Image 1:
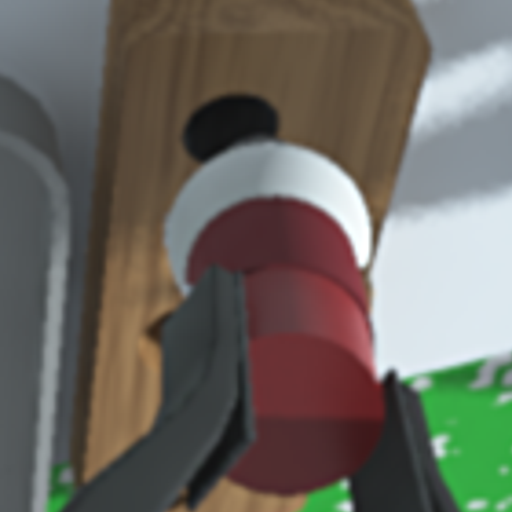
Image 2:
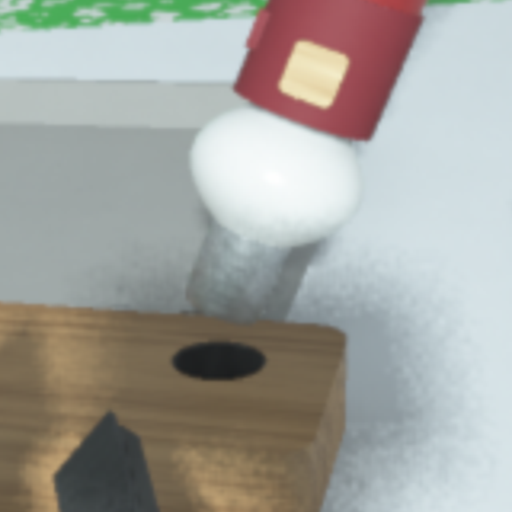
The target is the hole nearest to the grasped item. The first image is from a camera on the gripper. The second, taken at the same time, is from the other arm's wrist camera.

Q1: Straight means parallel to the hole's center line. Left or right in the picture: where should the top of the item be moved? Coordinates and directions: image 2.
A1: Left

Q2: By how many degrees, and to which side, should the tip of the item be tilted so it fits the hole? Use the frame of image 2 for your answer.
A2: 22° to the right

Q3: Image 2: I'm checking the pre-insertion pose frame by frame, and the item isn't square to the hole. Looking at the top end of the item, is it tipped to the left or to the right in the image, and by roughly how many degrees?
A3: To the right, about 22°

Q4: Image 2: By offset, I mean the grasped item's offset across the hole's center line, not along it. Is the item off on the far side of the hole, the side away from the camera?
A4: No

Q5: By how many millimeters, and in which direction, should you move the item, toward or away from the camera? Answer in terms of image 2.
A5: 2.4 mm away from the camera

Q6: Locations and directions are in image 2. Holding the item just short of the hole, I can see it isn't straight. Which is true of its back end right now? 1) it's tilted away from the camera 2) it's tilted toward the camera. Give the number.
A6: 1

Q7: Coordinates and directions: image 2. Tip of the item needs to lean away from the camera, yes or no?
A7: Yes

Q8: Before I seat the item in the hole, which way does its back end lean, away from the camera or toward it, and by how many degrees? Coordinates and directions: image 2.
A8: Away from the camera, by 8 degrees.
